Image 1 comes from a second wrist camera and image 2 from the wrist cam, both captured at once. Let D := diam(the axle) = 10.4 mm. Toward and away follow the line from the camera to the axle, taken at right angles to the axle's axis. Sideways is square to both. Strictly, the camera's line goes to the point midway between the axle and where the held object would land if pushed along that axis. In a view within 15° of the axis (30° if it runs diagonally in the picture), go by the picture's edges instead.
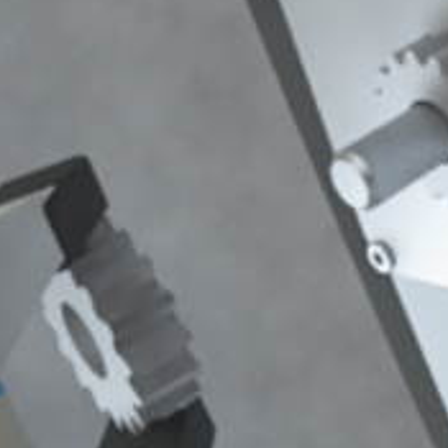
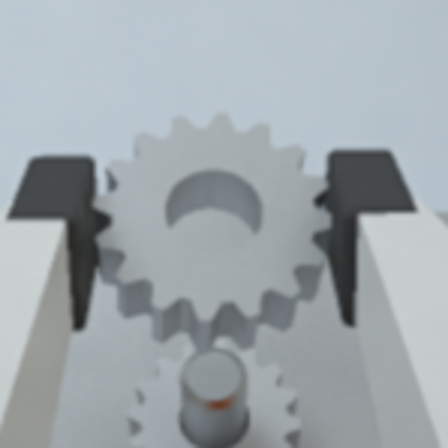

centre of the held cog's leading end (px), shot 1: (141, 309)
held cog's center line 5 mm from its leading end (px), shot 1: (110, 326)

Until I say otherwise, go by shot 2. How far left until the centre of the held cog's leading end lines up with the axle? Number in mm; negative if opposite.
0

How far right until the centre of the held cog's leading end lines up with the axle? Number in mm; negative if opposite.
0
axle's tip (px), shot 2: (213, 375)
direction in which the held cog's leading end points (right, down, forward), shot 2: [0.00, 0.54, 0.84]

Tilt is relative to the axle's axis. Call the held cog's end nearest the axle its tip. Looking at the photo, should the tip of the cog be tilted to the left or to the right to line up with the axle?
To the right.

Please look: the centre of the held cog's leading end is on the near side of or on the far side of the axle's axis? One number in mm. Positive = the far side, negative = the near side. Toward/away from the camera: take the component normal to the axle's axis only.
1
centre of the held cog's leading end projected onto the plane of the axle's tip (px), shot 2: (213, 369)
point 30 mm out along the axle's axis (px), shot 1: (189, 282)
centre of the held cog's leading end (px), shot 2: (211, 249)
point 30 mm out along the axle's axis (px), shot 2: (211, 285)

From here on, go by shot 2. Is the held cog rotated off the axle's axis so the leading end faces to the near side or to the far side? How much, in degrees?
near side, 0.2°
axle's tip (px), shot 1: (349, 184)
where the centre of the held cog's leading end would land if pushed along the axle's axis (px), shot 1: (345, 184)
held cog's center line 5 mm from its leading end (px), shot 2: (212, 229)
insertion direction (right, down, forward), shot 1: [0.69, -0.40, 0.60]

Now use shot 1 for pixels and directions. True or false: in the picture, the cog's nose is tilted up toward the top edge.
False

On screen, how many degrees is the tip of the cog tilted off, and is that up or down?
2.7°, down
